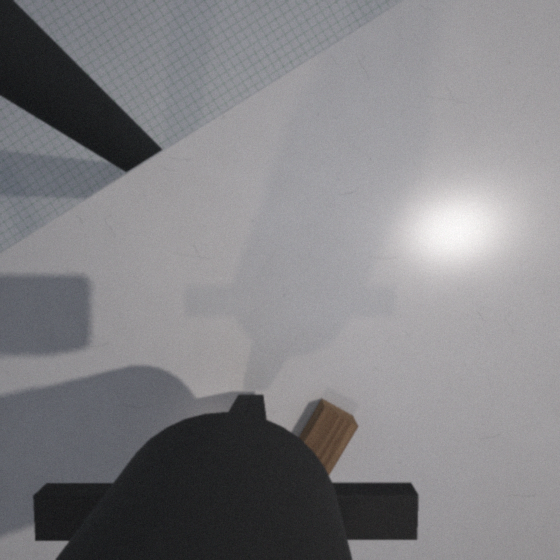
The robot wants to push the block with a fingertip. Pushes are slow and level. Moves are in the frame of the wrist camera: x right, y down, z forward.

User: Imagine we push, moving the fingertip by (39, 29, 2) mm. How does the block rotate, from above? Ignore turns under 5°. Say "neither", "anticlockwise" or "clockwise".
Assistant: anticlockwise

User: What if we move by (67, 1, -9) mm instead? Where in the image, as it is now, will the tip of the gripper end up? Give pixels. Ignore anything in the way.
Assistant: (370, 406)

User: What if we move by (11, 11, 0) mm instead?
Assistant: (269, 417)

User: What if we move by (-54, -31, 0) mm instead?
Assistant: (159, 345)

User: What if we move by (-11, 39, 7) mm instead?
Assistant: (233, 456)

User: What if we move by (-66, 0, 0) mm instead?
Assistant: (139, 398)

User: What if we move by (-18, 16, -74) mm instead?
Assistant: (170, 543)
